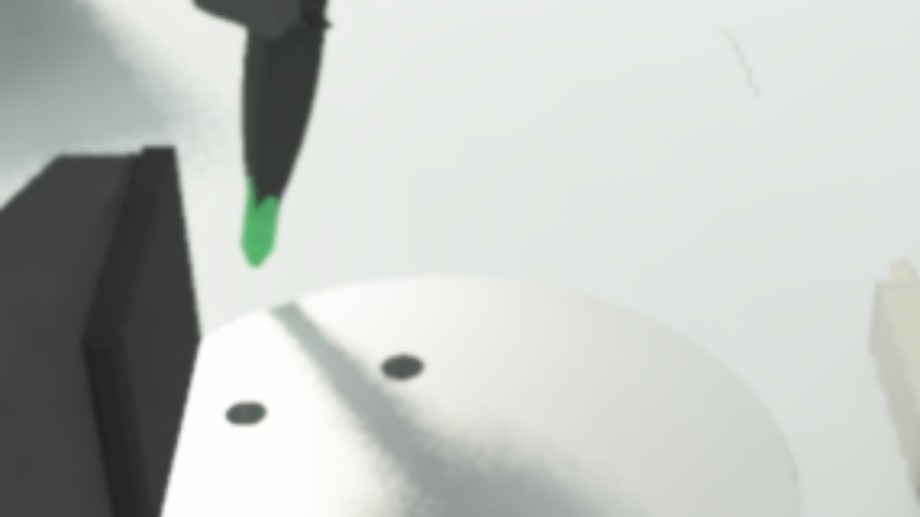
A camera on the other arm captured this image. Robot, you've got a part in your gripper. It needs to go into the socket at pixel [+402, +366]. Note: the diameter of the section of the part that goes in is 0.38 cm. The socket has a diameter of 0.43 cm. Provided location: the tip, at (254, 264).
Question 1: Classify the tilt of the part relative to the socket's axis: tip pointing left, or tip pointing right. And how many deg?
12° left
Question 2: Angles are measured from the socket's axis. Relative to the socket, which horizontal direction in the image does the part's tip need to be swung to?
Right
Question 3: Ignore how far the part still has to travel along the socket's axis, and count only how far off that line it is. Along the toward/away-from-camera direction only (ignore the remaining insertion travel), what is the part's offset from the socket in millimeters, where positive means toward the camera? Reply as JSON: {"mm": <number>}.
{"mm": -18}
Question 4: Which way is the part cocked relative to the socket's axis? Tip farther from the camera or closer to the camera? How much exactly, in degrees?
9° closer
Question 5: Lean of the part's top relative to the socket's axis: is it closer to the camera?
no
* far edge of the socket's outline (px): (401, 353)
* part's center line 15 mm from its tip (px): (272, 131)
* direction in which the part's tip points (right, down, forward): [-0.18, 0.91, 0.37]
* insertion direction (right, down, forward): [0.00, 0.84, 0.54]
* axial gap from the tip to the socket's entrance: 1 mm
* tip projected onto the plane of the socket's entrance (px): (255, 275)
